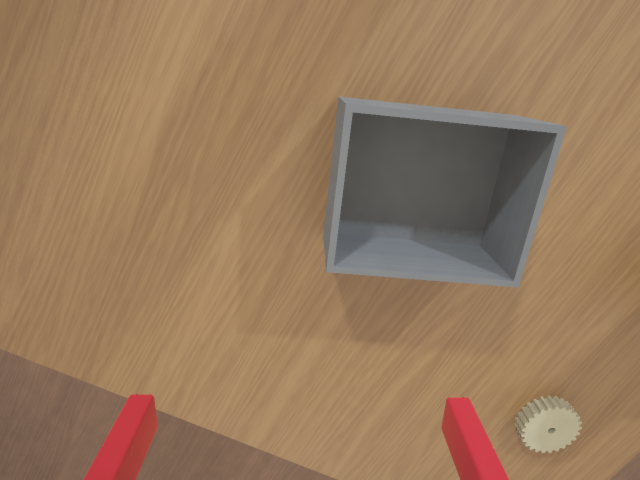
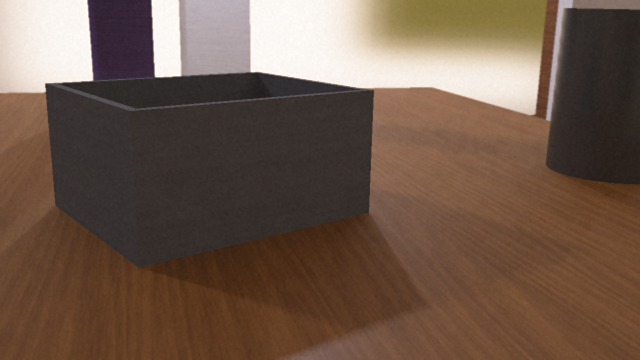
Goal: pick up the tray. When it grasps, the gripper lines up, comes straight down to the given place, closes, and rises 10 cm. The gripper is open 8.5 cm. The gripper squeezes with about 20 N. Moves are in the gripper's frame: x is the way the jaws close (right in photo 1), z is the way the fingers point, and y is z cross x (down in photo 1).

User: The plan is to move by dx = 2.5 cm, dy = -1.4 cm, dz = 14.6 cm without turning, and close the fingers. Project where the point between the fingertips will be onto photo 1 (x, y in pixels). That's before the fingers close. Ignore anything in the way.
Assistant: [346, 213]

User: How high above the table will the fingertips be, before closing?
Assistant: 3.5 cm

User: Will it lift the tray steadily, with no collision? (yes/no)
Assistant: yes

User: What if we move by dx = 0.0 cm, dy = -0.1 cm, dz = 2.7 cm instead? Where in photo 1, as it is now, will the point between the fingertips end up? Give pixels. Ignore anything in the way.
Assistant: [302, 350]

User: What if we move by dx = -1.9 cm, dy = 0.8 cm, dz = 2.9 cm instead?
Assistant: [251, 367]
